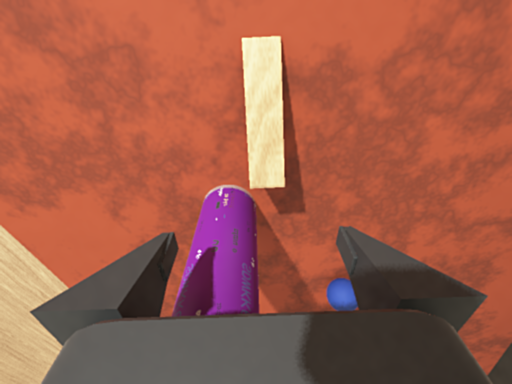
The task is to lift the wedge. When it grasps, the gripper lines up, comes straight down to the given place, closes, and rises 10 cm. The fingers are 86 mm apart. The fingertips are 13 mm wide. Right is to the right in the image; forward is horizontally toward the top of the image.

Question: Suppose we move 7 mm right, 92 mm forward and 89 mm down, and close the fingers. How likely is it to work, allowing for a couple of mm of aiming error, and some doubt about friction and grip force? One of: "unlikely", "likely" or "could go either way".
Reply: unlikely

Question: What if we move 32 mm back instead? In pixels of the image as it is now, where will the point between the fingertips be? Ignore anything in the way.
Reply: (257, 275)

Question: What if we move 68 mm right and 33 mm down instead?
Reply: (358, 200)
